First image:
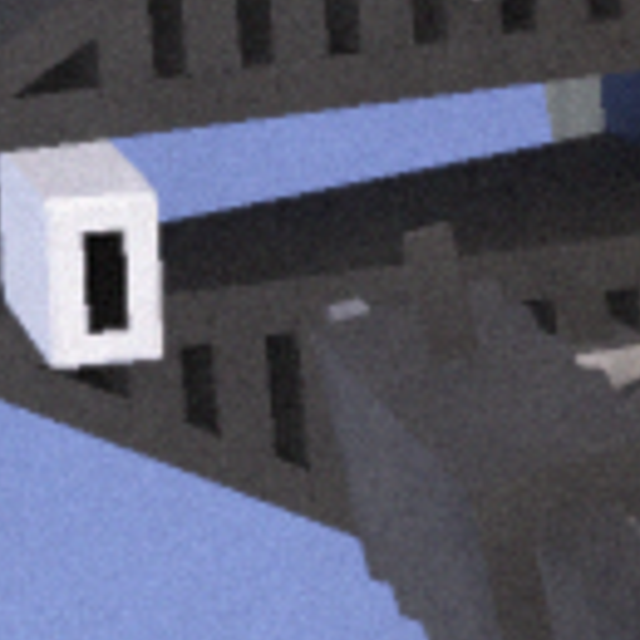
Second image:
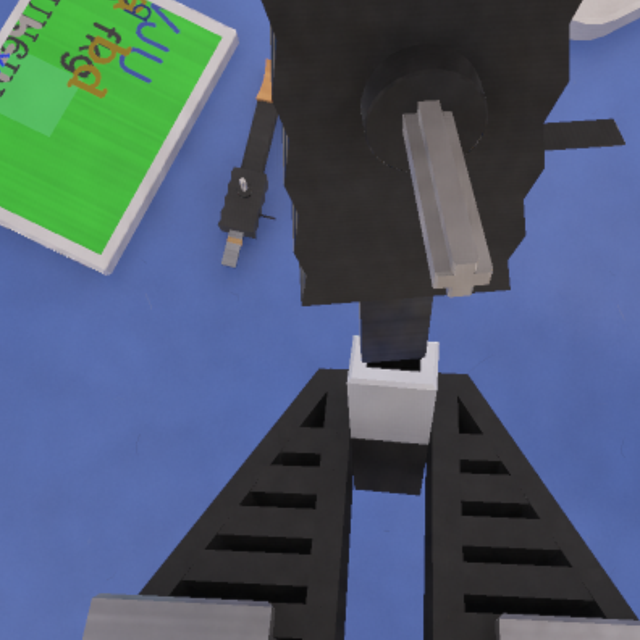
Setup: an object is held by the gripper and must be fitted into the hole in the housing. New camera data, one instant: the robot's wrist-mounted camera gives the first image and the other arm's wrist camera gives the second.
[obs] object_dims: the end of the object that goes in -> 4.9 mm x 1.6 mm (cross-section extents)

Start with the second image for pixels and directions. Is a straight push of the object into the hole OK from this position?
No. Twist the object 11° clockwise, as seen from its tail end. Move the object 0.85 cm farther from the camera. Then push it straight in.
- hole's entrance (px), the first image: x=105, y=281
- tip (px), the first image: x=351, y=348
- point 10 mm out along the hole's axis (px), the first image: x=151, y=337
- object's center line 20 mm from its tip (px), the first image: x=486, y=484
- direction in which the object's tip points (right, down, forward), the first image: [-0.05, -0.20, 0.98]
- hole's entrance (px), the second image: x=394, y=360
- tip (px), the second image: x=392, y=351
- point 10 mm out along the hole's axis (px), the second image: x=396, y=302
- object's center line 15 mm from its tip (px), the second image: x=399, y=212
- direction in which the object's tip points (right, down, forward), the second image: [0.00, 0.57, 0.82]
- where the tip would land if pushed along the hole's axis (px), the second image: x=389, y=436
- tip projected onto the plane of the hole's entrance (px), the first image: x=267, y=263
